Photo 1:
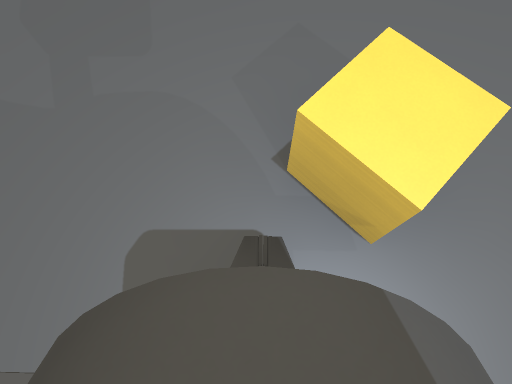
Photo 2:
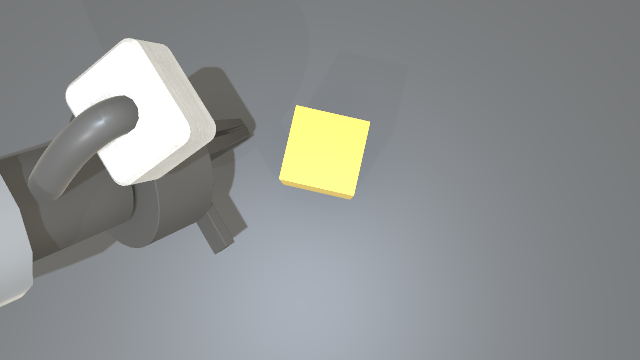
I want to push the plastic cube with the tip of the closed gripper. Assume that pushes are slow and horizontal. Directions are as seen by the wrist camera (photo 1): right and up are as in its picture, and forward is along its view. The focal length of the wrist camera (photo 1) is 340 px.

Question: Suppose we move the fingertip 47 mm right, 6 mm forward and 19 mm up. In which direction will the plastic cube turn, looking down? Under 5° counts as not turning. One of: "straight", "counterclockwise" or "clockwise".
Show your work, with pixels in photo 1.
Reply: The push goes from (262, 242) to (403, 183).
In photo 1, it goes mostly right.
The center of mass is at (379, 144). Projected to the push's height, it's at (373, 153).
The push's line passes below the center of mass.
Pushing right, below the center of mass, turns it counterclockwise.
Answer: counterclockwise
